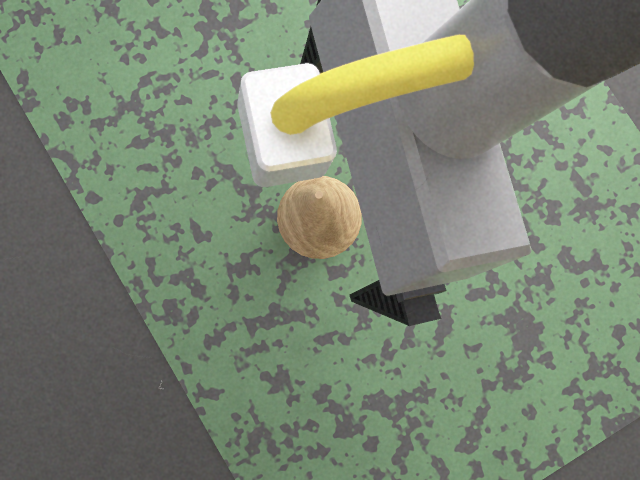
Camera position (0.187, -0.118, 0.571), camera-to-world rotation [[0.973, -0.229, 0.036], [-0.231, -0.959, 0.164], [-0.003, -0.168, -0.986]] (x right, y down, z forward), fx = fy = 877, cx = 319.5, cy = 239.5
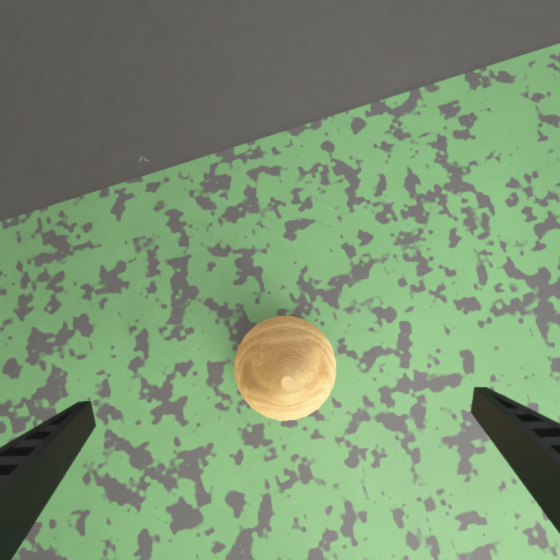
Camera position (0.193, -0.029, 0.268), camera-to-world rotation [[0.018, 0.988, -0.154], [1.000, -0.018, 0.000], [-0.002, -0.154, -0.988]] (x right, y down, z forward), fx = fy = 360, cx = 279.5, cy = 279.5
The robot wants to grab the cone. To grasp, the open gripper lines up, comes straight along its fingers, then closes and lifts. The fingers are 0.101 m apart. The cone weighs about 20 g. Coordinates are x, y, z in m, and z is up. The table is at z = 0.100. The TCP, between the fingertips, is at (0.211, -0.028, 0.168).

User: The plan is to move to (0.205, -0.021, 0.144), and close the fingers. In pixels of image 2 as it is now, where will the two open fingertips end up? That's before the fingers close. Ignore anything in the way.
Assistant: (153, 376) and (454, 365)

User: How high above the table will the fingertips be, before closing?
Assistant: 0.044 m

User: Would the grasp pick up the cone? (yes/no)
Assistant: yes

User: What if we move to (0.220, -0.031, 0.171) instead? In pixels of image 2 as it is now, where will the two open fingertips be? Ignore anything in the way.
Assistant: (75, 453) and (471, 438)
